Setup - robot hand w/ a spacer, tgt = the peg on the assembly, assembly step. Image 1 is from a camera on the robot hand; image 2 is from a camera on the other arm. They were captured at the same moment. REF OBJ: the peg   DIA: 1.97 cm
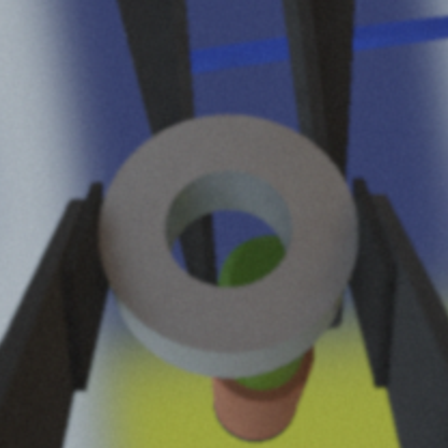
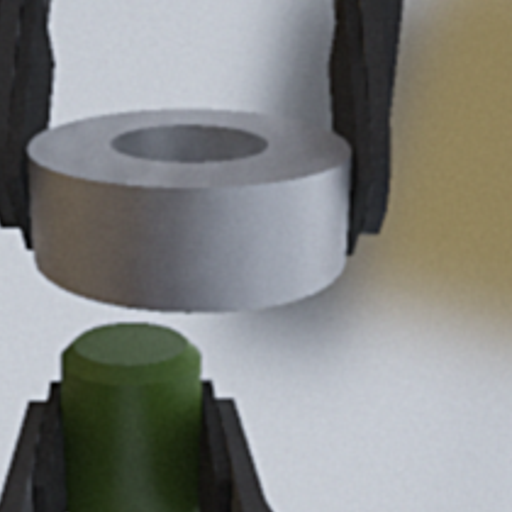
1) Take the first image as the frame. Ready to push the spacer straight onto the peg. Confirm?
Not yet. Tilt the spacer's tail end 2° toward the camera, pivoting on its leading end. Move the spacer 7.9 mm right and 1.4 mm away from the camera. Then push it straight on.
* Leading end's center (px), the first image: (228, 262)
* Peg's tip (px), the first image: (271, 280)
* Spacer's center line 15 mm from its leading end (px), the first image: (228, 228)
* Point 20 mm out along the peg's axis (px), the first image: (276, 243)
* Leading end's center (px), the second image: (189, 253)
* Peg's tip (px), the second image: (130, 342)
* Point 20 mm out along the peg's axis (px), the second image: (128, 201)
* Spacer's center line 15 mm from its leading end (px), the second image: (189, 144)
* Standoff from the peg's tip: 12.6 mm
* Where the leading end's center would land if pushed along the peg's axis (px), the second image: (188, 341)
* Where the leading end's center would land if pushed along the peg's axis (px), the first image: (228, 284)
